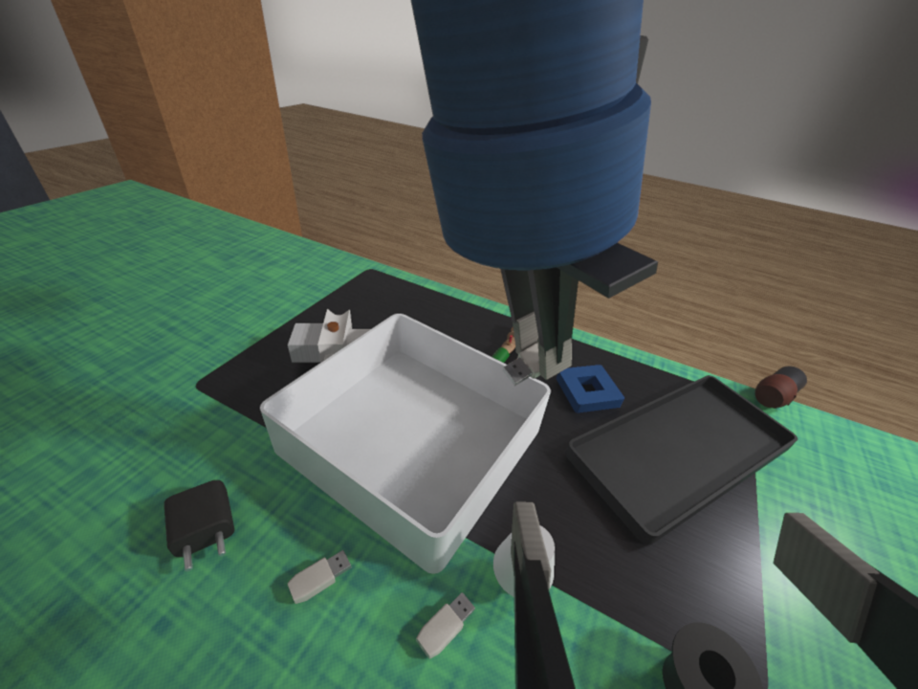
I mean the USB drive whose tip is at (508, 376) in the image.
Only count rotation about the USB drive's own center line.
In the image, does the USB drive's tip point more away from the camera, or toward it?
Toward
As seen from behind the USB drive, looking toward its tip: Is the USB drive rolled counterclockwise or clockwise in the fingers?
Counterclockwise
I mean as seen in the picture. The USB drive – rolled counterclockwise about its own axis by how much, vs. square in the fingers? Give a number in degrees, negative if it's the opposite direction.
-20.9
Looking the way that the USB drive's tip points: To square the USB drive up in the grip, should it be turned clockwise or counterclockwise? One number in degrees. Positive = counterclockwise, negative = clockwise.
-20.9
